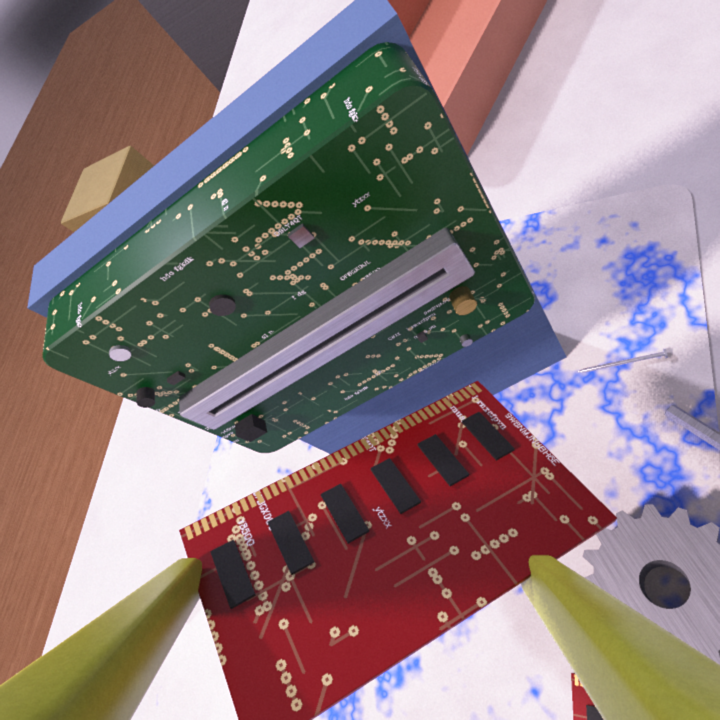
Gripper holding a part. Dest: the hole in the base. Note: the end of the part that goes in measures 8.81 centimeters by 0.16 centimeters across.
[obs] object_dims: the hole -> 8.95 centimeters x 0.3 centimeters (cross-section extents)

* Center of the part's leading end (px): (341, 449)
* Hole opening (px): (319, 348)
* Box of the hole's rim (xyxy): [210, 270, 445, 414]
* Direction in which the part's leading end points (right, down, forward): [-0.48, -0.59, 0.65]
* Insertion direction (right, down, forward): [-0.25, -0.78, 0.58]
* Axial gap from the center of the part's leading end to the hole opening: 36.7 mm
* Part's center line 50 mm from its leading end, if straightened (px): (397, 659)
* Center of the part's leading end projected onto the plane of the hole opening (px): (313, 344)

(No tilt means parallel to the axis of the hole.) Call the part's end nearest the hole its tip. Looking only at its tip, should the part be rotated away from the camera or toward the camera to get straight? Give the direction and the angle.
Toward the camera, 9°

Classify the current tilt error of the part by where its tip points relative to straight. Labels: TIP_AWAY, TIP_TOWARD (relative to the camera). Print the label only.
TIP_AWAY

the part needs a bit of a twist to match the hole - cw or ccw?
ccw

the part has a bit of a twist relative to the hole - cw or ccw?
cw

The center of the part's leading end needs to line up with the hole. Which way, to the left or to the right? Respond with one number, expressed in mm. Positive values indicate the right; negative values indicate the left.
1.2

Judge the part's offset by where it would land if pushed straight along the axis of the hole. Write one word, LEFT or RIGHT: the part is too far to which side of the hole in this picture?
LEFT

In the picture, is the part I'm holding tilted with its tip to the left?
Yes

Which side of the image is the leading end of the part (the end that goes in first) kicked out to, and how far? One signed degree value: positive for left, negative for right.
15°

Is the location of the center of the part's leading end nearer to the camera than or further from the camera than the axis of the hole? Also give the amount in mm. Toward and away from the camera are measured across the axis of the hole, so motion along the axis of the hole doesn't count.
Nearer, 3.0 mm

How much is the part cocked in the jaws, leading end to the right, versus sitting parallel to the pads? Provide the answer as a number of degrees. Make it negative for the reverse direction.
-27
